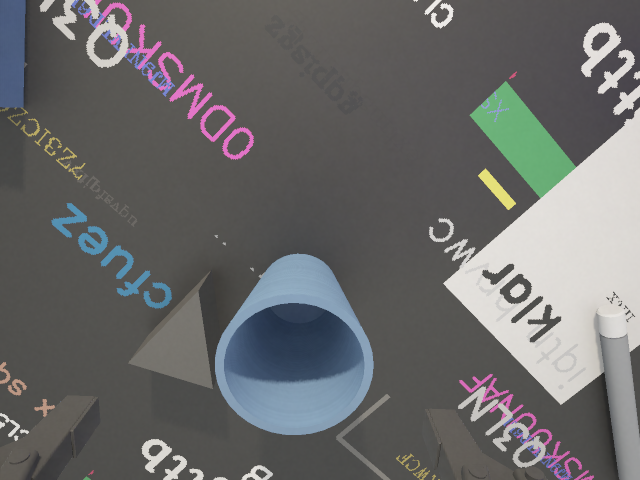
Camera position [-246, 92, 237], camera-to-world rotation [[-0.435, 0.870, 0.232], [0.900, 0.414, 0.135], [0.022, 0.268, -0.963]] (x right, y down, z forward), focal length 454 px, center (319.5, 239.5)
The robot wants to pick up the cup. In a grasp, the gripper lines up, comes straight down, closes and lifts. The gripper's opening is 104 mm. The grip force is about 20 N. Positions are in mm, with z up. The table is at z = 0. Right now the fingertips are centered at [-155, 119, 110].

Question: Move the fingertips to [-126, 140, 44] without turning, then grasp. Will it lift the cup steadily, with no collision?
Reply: No

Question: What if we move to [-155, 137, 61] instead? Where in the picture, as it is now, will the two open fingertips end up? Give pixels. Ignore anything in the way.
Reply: [192, 351] and [433, 361]

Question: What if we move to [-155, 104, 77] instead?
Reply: [100, 341] and [369, 352]

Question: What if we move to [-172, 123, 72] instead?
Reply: [166, 318] and [428, 329]

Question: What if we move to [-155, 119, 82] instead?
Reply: [133, 362] and [405, 372]

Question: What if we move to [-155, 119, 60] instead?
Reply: [152, 335] and [395, 345]

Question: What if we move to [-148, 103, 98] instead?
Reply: [65, 386] and [367, 397]
